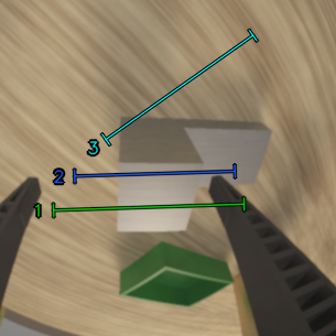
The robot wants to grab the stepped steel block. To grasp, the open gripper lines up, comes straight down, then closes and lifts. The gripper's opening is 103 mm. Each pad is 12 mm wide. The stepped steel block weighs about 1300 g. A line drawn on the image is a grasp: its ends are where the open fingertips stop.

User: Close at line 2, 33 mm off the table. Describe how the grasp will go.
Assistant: It's held firmly, and lifts cleanly.
